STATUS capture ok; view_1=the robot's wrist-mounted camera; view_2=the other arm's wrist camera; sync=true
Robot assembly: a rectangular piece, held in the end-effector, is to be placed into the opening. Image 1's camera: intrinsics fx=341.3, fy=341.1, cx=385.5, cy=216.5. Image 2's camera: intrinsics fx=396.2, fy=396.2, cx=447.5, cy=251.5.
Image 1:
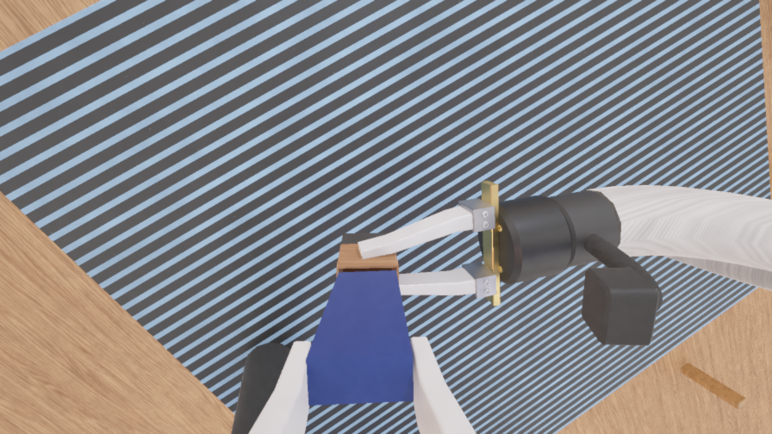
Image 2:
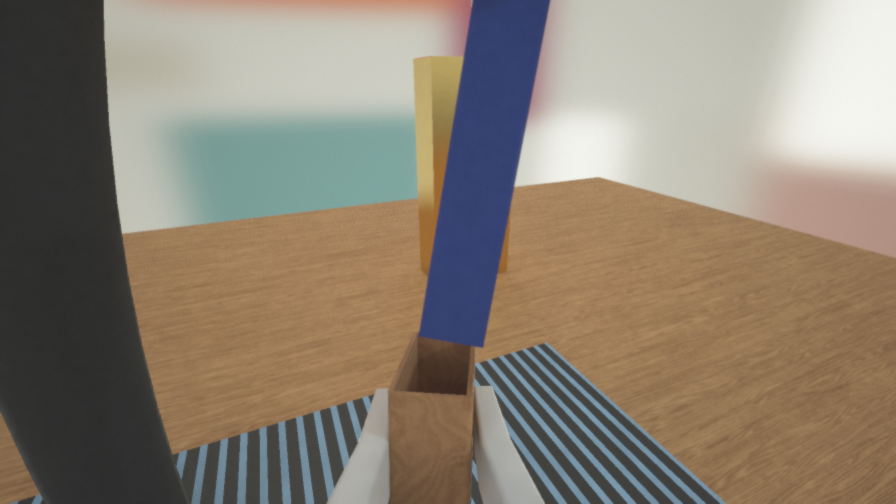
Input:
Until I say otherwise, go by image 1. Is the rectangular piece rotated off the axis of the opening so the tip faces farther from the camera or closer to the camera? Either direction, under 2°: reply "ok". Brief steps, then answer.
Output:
Tip at [368, 284]
50 mm back along its center line: [365, 317]
If it were straight, that would be at [368, 331]
The difference has a component of 13.2 px closer to the camera
At about 1.76 px/mm, that's 13.2 / 1.76 = 7.5 mm
Its rear end leans asin(7.5 / 50) = 9° that way, so its tip points farther from the camera
=> Farther
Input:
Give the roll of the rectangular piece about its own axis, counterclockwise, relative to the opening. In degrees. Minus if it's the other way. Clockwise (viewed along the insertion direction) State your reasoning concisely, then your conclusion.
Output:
Across its tip, its midline runs from [339, 285] to [396, 283]
Matched to the opening, that would run from [339, 284] to [396, 284]
So it's rolled about 2° counterclockwise
=> 2
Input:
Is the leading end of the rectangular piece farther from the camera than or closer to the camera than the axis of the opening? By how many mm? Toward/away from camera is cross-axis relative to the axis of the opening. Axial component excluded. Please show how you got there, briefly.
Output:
Image 1: tip at [368, 284], opening at [367, 281]
Image 2: tip at [453, 318], opening at [438, 359]
Let g be the gap along the axis, d the offset away from image 1's camera, and s the offset to the right in image 1
s ≈ 0.0 mm
In image 1 it looks 2.0 mm out along the axis: 0.45 g + 0.89 d = 2.0
In image 2 it looks 12.0 mm out along the axis: 0.89 g + 0.05 d - 0.45 s = 12.0
Solving: g = 13.7 mm, d = -4.7 mm
=> Closer, 4.7 mm
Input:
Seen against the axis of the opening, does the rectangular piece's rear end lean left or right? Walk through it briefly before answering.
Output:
Tip at [368, 284]
50 mm back along its center line: [365, 317]
If it were straight, that would be at [368, 331]
The difference has a component of 3.3 px left
At about 2.03 px/mm, that's 3.3 / 2.03 = 1.6 mm
Its rear end leans asin(1.6 / 50) = 2° that way, so its tip points right
=> Left
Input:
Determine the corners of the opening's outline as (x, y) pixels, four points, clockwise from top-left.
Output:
[338, 268], [396, 267], [396, 293], [339, 294]
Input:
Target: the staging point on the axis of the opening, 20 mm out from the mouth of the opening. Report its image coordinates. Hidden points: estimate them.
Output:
[368, 296]
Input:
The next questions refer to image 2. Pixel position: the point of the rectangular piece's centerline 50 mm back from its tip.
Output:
[483, 153]
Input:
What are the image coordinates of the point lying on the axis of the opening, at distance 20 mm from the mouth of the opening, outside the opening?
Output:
[438, 298]
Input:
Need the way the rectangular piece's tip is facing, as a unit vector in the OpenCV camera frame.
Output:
[-0.16, 0.97, 0.18]
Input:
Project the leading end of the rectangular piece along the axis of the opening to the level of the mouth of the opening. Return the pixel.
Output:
[453, 360]
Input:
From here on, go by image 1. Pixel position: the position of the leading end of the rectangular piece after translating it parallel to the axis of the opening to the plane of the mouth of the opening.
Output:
[367, 275]
